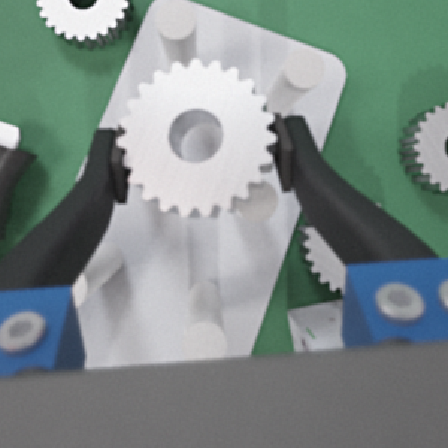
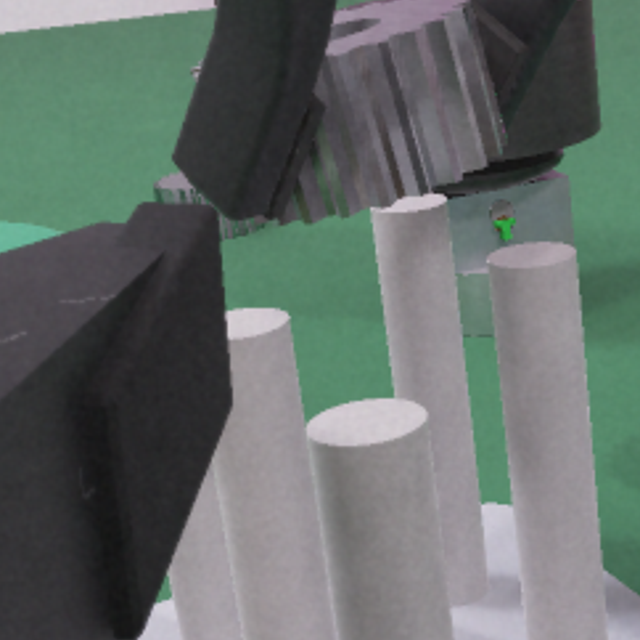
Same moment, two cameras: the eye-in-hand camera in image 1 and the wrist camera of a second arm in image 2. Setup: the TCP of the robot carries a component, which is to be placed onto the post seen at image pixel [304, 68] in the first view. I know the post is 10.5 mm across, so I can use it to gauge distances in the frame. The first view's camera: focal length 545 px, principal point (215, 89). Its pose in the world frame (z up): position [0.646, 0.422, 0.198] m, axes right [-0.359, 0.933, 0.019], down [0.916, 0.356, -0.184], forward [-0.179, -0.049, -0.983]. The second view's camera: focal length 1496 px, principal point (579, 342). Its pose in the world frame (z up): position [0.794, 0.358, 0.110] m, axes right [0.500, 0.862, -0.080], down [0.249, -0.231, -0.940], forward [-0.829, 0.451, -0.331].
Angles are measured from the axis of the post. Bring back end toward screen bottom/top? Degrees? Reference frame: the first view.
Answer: Toward screen bottom, 5°
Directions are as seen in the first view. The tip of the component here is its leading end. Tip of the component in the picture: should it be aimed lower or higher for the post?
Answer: higher
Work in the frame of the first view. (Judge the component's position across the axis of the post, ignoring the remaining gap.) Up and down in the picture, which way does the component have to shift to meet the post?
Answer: Up
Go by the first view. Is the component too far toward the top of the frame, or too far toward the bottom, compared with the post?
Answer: Too far toward the bottom
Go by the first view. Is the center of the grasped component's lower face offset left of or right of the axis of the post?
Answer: Left
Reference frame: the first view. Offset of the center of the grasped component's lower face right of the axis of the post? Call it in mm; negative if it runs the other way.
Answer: -25.4
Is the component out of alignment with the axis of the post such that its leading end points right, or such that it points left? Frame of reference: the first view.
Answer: Right
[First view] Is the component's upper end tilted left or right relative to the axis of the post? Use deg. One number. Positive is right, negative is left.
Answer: -7
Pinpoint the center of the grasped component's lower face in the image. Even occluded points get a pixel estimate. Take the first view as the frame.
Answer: (205, 148)
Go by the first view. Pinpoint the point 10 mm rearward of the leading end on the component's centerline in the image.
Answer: (199, 140)
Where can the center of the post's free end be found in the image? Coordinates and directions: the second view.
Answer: (408, 202)
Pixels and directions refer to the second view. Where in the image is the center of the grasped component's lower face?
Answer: (372, 174)
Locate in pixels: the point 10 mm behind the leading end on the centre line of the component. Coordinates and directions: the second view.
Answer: (347, 89)
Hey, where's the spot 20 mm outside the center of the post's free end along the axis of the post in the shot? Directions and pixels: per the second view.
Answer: (390, 55)
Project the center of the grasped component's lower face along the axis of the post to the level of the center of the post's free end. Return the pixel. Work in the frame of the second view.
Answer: (385, 271)
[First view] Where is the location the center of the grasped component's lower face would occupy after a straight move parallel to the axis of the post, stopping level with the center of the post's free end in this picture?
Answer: (205, 152)
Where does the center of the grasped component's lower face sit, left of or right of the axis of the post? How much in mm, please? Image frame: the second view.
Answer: 4.0 mm left
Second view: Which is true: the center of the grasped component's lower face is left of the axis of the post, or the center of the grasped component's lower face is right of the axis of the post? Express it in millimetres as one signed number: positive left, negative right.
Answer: 4.0
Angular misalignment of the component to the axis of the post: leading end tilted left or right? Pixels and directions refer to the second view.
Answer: Right
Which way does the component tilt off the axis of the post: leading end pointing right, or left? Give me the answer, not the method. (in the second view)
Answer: Right
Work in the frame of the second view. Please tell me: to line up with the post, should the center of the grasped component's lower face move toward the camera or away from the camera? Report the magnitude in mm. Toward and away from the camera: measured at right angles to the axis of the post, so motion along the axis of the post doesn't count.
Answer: 33.0 mm away
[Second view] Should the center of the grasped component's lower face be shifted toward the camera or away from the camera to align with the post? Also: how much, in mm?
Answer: 33.0 mm away
